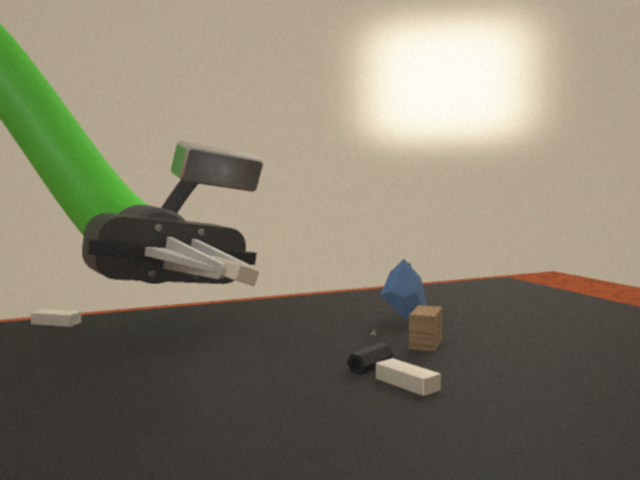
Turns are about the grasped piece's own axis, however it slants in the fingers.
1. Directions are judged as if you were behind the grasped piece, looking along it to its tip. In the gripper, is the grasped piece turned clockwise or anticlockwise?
Anticlockwise
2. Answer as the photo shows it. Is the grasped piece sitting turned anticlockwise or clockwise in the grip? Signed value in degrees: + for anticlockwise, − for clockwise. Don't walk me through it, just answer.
-13
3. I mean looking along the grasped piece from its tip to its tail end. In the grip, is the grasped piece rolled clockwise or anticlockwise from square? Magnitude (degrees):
13 degrees clockwise
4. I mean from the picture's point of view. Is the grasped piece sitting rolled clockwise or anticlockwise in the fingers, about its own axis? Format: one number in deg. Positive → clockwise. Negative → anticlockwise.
+13
